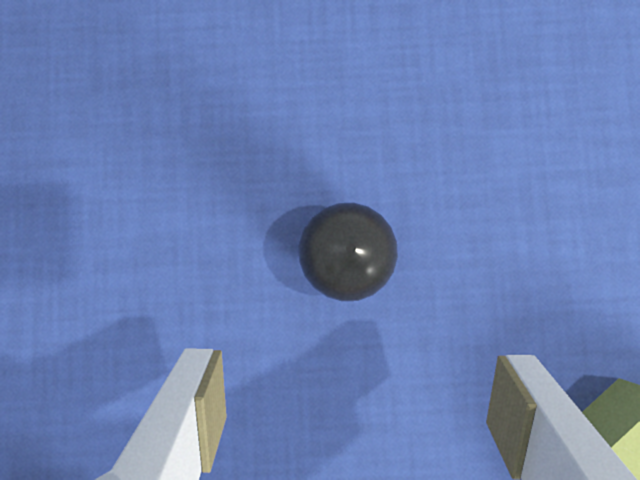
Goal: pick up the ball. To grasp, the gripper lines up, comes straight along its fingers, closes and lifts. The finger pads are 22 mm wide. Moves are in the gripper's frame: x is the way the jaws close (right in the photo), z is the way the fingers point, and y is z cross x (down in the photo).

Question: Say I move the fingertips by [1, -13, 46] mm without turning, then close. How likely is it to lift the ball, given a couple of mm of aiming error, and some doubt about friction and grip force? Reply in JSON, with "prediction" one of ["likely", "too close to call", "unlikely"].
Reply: {"prediction": "likely"}

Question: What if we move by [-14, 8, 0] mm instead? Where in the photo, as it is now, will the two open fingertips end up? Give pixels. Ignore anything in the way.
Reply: [174, 405] and [435, 410]

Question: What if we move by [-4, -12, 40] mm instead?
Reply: [235, 281] and [444, 284]

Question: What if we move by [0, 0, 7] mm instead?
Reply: [229, 368] and [482, 373]

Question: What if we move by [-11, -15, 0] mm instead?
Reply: [179, 335] and [457, 340]

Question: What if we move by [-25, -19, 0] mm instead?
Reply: [124, 322] and [404, 327]

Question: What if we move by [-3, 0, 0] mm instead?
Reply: [213, 383] and [479, 389]

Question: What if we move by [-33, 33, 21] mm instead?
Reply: [147, 421] and [360, 426]
